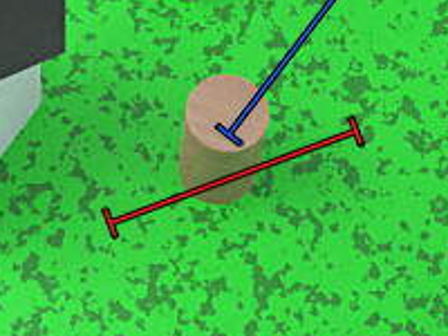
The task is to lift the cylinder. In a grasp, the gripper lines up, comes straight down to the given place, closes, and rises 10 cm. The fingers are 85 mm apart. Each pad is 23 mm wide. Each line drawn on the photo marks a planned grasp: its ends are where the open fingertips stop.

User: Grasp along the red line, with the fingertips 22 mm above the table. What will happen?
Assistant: It's held firmly, and lifts cleanly.
